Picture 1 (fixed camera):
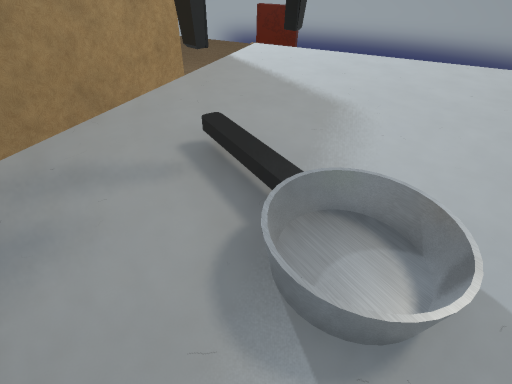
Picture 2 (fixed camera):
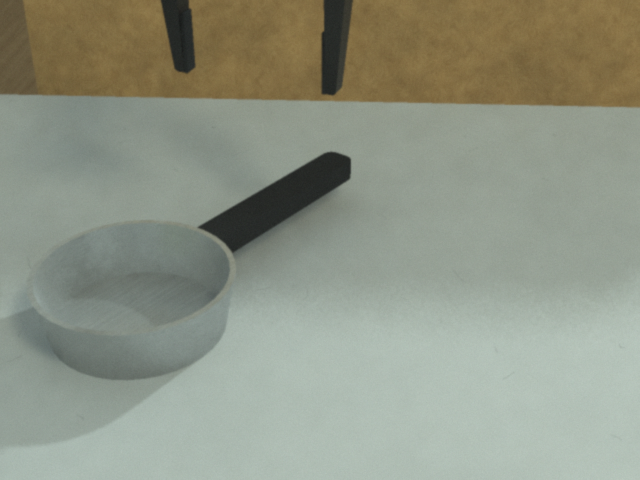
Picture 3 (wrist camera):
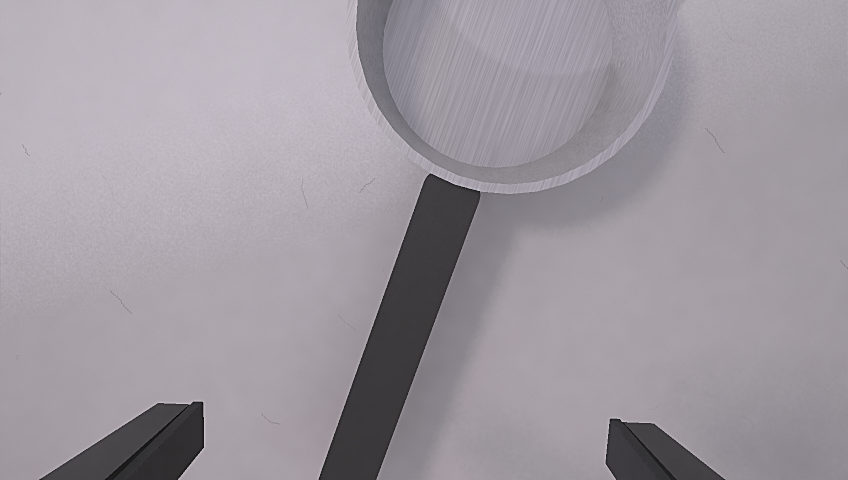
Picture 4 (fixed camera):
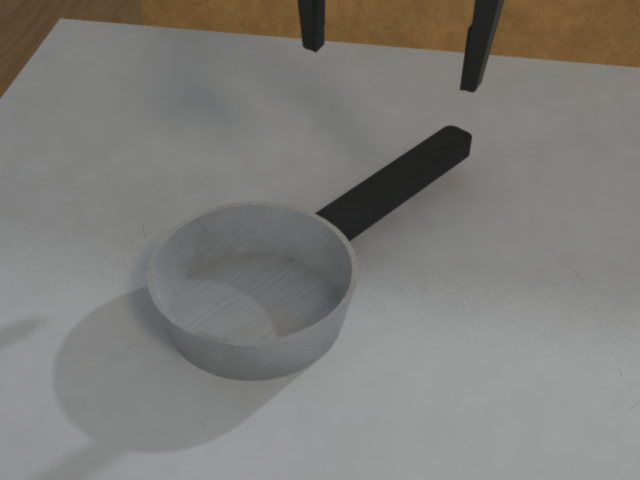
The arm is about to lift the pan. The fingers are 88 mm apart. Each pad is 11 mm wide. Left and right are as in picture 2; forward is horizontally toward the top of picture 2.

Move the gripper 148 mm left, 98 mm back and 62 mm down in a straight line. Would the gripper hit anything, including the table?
No
